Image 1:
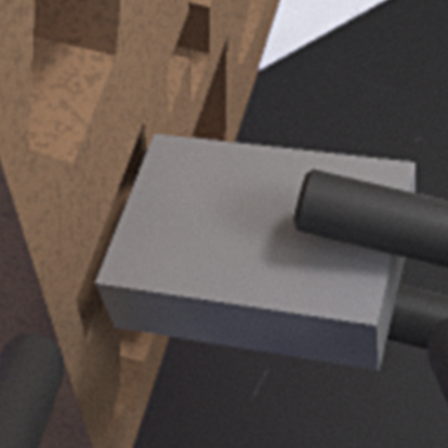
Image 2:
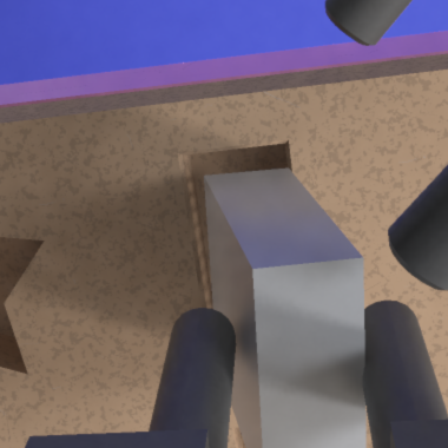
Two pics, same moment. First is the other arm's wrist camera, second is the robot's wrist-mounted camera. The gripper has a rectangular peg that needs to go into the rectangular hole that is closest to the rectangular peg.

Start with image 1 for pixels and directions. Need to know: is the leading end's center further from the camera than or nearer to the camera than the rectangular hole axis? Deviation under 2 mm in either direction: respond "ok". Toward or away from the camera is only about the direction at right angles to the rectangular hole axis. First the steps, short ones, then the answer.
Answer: Image 1: leading end at (134, 229), rectangular hole at (115, 233)
Image 2: leading end at (251, 268), rectangular hole at (248, 255)
Let g be the gap along the axis, d the offset away from image 1's camera, and s the offset downward in image 1
s ≈ -1.7 mm
In image 1 it looks 3.4 mm out along the axis: 0.97 g + 0.23 d = 3.4
In image 2 it looks 0.9 mm across the axis (right is positive): -0.77 d - 0.64 s = 0.9
Solving: g = 3.4 mm, d = 0.2 mm
Answer: ok
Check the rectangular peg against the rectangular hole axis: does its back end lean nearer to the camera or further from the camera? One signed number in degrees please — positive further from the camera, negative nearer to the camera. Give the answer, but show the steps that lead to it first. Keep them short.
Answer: If it were straight, the rectangular peg would be seen about 78° from end-on
It's seen about 69° from end-on
Its back end leans 78 - 69 = 9° nearer to the camera, so its leading end points further from the camera
Answer: -9
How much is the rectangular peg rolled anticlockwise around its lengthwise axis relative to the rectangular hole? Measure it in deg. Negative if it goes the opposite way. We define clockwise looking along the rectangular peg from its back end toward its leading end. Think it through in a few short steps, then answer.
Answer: Across its leading end, its midline runs from (105, 305) to (162, 159)
Matched to the rectangular hole, that would run from (107, 309) to (160, 155)
So it's rolled about 4° clockwise
Answer: -4
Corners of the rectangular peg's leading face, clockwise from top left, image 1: (154, 133), (169, 183), (114, 327), (95, 283)
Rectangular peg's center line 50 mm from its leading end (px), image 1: (389, 264)
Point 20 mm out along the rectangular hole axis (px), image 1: (214, 258)
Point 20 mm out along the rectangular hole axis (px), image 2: (245, 292)
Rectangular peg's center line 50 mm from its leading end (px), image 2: (310, 381)
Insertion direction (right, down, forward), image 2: [-0.01, -0.38, 0.92]
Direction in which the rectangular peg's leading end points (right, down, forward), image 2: [-0.19, -0.37, 0.91]
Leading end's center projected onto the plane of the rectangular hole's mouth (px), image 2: (252, 262)
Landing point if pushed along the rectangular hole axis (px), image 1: (118, 225)
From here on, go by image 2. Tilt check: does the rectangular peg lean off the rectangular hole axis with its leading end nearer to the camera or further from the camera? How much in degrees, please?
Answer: Further, 1 degree
